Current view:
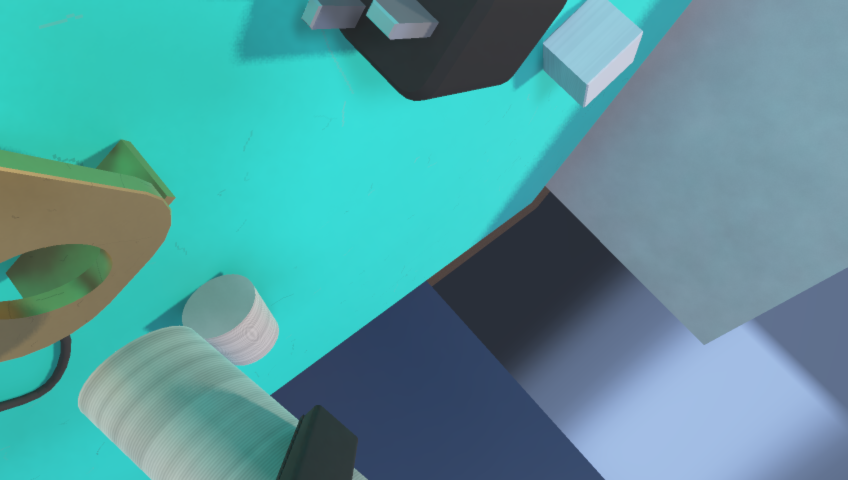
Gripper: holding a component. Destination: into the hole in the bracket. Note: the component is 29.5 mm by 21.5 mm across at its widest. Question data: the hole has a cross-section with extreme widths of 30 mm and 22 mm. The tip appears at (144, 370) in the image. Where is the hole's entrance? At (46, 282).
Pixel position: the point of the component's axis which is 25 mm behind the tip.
(234, 452)

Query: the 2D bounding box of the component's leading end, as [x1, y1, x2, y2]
[77, 325, 197, 416]

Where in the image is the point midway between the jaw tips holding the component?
(279, 474)

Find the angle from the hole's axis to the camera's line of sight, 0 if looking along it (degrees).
61.0°

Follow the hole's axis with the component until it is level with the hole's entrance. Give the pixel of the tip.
(72, 273)

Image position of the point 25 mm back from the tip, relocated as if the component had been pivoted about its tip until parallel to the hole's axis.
(218, 472)

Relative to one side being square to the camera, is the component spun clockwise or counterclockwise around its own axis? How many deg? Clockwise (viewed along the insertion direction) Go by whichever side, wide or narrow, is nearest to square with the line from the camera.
counterclockwise, 32.7°

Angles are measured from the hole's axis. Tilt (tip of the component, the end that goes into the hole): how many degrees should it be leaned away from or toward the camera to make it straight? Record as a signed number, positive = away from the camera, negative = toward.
-7.3°

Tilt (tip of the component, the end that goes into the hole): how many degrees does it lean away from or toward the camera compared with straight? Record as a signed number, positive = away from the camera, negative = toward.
7.3°

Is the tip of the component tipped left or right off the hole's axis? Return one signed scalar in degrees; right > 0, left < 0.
-9.3

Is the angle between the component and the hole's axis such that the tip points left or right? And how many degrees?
left, 9.3°

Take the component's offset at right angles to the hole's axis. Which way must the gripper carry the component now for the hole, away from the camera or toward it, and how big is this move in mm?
Toward the camera, 2.2 mm.

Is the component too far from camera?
Yes
